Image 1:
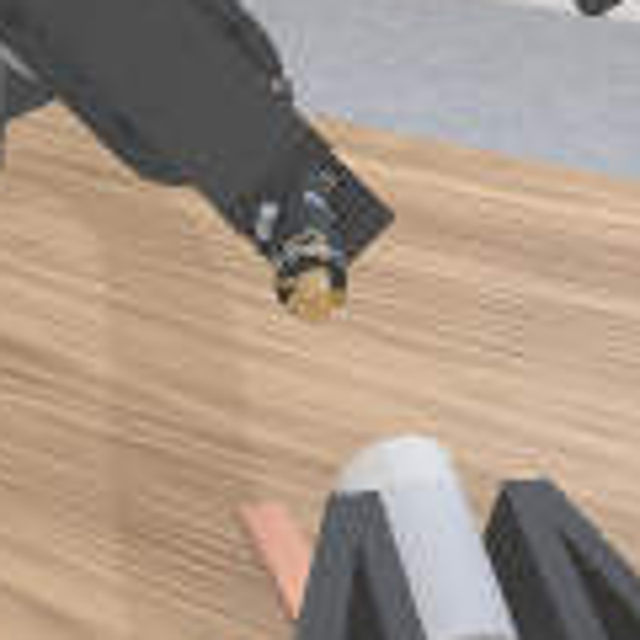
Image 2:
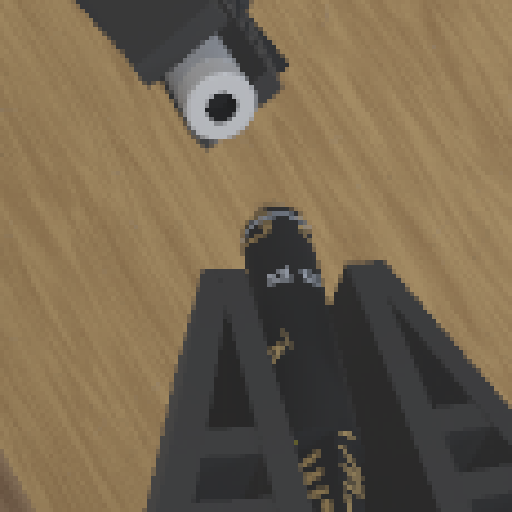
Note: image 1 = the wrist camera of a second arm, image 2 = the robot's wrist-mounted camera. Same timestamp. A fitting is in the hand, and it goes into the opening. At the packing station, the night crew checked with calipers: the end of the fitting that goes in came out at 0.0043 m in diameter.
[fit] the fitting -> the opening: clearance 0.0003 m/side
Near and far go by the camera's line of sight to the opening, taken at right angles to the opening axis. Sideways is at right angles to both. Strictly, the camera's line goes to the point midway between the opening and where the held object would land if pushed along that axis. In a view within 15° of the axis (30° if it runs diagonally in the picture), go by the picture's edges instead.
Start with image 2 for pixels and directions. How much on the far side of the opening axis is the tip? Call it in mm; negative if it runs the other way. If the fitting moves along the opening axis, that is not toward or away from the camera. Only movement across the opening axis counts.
+2
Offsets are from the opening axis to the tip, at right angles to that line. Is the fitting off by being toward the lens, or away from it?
Away from the lens, 2 mm.
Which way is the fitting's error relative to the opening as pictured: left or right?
Left
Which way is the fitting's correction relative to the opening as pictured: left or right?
Right
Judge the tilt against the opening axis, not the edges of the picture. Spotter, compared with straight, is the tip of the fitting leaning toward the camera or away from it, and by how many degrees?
Away from the camera, 6°
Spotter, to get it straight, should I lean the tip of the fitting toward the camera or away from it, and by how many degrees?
Toward the camera, 6°
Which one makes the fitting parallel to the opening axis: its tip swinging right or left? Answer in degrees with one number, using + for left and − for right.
+8
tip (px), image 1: [315, 308]
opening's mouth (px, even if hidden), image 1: [393, 475]
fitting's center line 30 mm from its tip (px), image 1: [294, 195]
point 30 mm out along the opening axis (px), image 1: [330, 287]
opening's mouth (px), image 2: [221, 108]
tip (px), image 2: [271, 215]
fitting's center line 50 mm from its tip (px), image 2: [321, 488]
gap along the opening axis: 28 mm
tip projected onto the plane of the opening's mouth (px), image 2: [219, 123]
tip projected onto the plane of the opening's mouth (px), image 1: [371, 489]
